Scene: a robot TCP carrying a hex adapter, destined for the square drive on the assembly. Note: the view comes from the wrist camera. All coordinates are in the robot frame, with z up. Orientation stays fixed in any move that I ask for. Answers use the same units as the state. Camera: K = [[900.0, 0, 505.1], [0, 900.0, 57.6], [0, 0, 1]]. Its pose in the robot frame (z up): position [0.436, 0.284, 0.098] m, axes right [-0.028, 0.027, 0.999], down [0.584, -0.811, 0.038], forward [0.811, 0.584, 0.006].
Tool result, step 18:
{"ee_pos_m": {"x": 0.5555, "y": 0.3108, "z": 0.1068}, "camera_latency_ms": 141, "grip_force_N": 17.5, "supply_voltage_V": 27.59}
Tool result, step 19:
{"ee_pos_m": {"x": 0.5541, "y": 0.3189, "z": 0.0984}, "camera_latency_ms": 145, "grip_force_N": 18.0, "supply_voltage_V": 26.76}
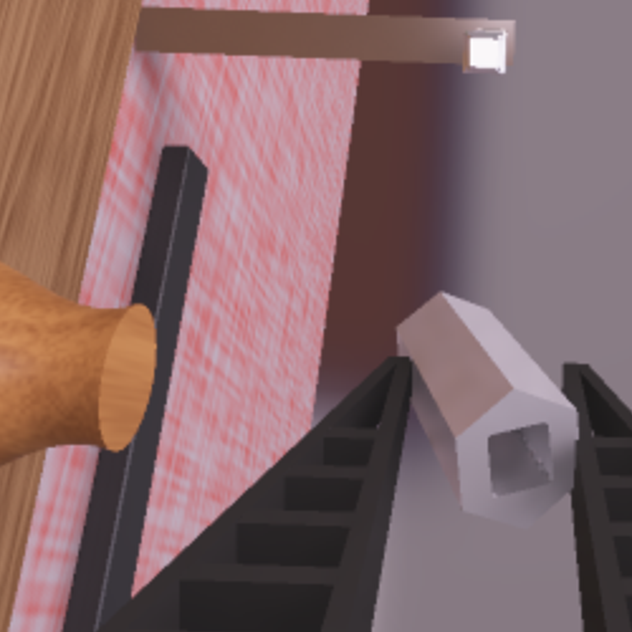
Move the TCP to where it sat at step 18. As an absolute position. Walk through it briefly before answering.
Now at {"x": 0.5541, "y": 0.3189, "z": 0.0984}
Move by {"x": 0.0014, "y": -0.0081, "z": 0.0084}
x: 0.5541 + 0.0014 = 0.5555
y: 0.3189 - 0.0081 = 0.3108
z: 0.0984 + 0.0084 = 0.1068
Answer: {"x": 0.5555, "y": 0.3108, "z": 0.1068}
